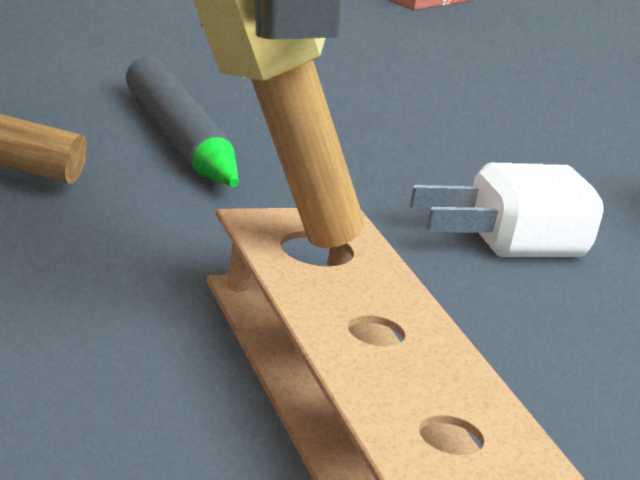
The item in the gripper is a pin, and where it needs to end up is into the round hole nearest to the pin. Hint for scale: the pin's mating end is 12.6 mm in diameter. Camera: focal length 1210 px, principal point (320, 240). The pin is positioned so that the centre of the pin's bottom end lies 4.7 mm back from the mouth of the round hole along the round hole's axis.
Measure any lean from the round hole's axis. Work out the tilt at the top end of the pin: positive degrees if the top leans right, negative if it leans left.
-24°
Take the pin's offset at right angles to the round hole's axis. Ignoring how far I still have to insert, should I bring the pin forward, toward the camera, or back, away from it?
I should bring it forward.
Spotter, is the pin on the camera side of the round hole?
No
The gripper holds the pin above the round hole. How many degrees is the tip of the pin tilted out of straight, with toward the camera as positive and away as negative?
-13°
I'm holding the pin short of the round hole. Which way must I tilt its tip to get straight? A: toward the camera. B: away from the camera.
A
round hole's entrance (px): (317, 248)
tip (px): (335, 229)
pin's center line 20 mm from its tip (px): (309, 152)
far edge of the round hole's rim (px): (320, 232)
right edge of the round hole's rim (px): (354, 254)
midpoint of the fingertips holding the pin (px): (265, 31)
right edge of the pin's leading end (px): (364, 224)
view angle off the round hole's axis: 64°
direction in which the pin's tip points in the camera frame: [0.27, 0.77, 0.57]
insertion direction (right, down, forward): [-0.16, 0.88, 0.44]
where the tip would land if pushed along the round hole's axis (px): (332, 248)
